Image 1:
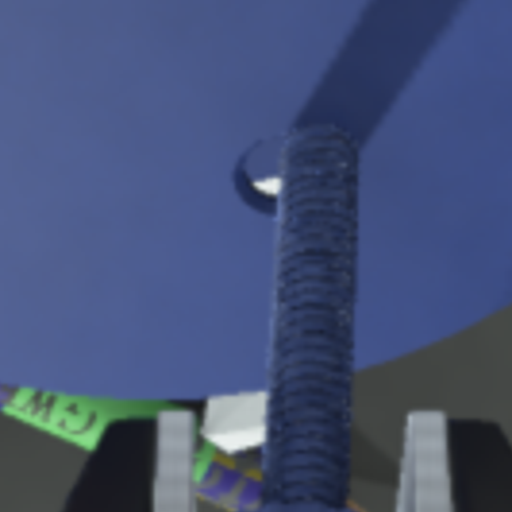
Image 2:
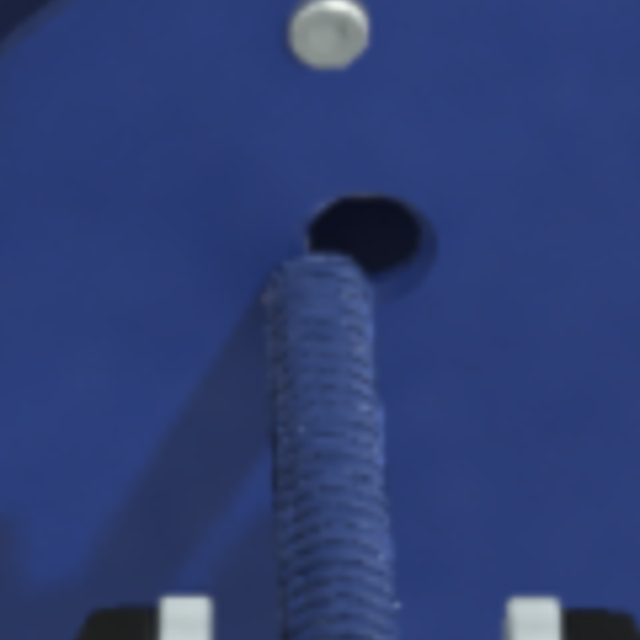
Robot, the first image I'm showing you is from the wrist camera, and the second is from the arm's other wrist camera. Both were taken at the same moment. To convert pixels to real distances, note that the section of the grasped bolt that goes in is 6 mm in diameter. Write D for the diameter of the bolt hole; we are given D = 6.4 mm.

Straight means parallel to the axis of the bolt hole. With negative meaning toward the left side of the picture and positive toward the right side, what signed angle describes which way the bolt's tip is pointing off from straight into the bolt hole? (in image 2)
-2°
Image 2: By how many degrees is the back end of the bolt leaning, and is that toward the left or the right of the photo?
2°, toward the right.
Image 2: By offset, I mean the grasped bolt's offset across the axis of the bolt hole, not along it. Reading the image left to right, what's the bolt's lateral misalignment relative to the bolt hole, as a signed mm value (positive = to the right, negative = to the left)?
-2.5 mm
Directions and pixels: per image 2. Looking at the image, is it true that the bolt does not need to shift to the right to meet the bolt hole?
No
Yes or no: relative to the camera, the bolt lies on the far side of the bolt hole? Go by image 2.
Yes
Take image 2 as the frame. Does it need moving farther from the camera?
No.
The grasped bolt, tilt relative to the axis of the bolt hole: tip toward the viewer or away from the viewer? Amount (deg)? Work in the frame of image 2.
2° away
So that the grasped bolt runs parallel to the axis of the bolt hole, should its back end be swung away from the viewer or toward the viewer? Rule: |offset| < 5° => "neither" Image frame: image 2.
neither
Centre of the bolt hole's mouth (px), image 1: (285, 176)
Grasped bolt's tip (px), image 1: (319, 151)
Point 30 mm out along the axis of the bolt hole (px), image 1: (287, 473)
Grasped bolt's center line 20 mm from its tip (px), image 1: (310, 349)
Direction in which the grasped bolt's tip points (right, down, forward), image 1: [0.12, -0.82, 0.55]
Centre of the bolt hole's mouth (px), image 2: (363, 250)
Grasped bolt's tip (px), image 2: (317, 291)
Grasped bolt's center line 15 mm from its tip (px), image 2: (328, 475)
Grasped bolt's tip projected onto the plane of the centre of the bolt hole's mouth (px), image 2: (317, 288)
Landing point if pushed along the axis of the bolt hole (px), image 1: (319, 148)
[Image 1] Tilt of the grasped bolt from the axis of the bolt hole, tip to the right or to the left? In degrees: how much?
2° right
